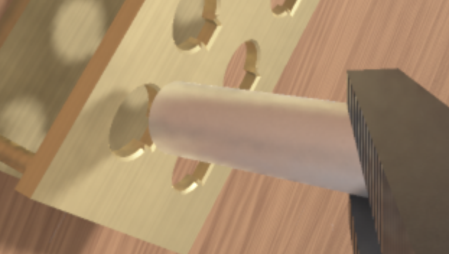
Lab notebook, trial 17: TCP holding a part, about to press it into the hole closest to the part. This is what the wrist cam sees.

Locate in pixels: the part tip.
(175, 117)
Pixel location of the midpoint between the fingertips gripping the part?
(371, 145)
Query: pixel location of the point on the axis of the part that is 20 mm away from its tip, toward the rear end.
(249, 130)
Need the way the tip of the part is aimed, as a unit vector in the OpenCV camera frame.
[-0.81, -0.11, 0.58]
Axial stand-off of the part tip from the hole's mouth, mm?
13 mm
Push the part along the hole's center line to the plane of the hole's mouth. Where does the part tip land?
(128, 96)
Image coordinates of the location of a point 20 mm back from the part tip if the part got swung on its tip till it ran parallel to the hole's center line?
(253, 153)
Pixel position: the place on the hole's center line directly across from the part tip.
(183, 143)
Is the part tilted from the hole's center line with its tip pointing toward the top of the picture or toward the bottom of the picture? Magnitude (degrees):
down, 10.5°
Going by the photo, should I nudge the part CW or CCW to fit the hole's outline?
Nudge it 37.9° CW.
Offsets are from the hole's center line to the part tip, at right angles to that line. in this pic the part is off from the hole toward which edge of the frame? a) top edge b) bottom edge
a
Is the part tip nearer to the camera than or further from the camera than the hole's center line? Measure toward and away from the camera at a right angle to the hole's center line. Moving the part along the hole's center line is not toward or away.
nearer
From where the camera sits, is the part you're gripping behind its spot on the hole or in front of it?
In front
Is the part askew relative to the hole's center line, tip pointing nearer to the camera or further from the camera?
further
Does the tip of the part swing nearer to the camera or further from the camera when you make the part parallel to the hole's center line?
nearer
